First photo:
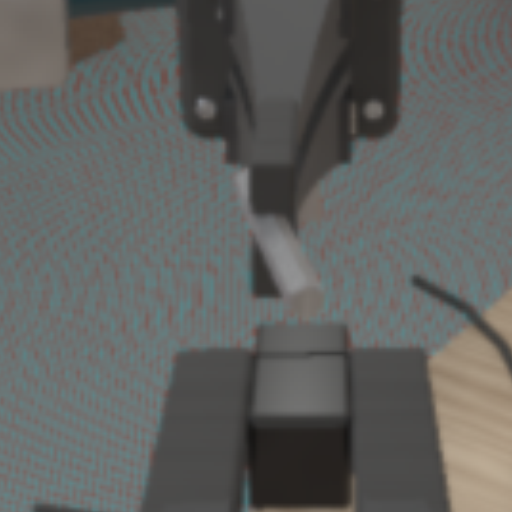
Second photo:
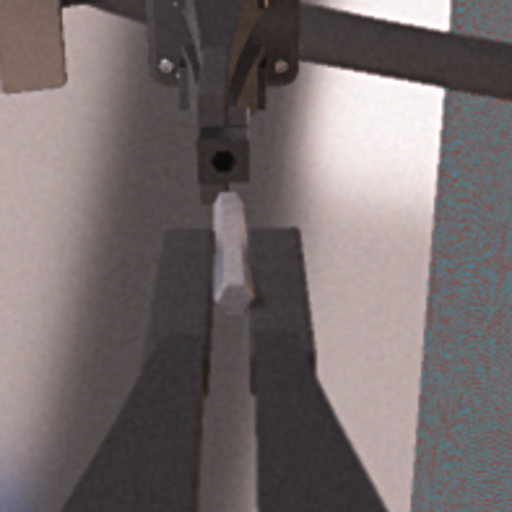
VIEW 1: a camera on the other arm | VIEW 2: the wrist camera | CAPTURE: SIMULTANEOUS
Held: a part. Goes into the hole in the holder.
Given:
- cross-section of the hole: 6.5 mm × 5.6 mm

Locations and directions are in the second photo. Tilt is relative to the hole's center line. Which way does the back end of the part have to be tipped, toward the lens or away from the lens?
Away from the lens
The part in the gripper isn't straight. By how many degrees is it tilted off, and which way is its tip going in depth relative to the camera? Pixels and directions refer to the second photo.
12°, tip away from the camera
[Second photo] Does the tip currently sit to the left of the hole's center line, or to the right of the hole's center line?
Right
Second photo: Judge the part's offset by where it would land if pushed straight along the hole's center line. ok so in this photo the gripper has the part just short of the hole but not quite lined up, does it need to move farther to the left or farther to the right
farther to the left
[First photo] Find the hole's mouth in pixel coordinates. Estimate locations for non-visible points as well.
(303, 365)
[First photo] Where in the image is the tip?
(307, 302)
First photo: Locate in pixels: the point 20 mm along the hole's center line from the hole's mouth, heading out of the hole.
(305, 299)
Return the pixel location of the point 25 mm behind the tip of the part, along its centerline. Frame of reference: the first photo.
(278, 243)
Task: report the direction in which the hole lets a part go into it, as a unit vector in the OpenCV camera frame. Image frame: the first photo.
[0.05, 0.37, -0.93]
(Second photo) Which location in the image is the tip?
(228, 203)
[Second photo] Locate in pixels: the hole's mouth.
(223, 161)
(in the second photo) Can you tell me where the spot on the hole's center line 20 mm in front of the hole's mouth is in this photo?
(221, 197)
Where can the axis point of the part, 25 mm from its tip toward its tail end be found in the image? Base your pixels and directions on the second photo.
(230, 236)
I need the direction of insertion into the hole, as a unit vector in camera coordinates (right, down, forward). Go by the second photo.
[-0.09, -0.37, 0.92]
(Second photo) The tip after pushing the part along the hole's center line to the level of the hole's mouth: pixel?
(229, 162)
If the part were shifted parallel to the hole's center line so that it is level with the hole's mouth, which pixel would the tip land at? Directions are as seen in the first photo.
(305, 376)
